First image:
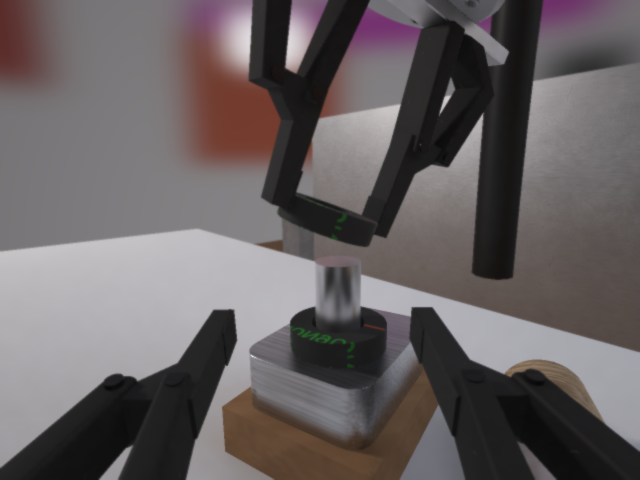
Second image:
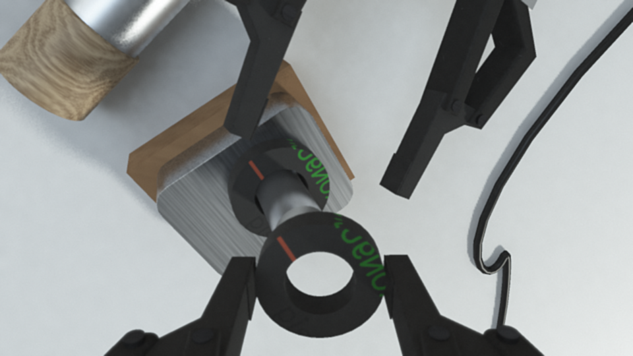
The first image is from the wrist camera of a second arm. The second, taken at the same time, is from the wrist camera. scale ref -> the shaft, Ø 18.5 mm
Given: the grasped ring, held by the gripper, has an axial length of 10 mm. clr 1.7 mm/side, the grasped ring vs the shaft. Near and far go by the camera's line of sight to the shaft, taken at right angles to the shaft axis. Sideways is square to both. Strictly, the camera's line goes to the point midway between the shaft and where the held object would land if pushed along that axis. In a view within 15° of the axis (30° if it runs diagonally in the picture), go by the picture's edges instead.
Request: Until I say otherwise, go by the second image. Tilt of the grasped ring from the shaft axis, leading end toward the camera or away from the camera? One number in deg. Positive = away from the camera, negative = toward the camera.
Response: 15
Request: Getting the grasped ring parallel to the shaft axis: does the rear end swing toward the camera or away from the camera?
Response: Away
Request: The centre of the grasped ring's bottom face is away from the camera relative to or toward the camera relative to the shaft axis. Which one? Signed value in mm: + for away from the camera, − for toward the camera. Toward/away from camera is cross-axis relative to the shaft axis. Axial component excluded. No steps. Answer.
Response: 7.8
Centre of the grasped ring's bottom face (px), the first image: (323, 228)
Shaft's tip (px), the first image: (337, 261)
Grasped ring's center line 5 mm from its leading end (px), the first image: (327, 217)
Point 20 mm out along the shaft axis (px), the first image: (337, 211)
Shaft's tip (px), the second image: (301, 229)
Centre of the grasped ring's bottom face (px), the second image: (319, 267)
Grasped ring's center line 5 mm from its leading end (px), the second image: (319, 275)
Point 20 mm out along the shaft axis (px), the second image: (320, 265)
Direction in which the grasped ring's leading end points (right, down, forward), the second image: [0.00, -0.32, 0.95]
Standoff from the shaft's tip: 12.3 mm
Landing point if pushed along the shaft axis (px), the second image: (308, 245)
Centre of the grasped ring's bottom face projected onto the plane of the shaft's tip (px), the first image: (323, 258)
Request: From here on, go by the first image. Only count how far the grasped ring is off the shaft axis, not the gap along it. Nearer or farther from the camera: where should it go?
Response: nearer
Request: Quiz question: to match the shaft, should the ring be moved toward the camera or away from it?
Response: Toward it
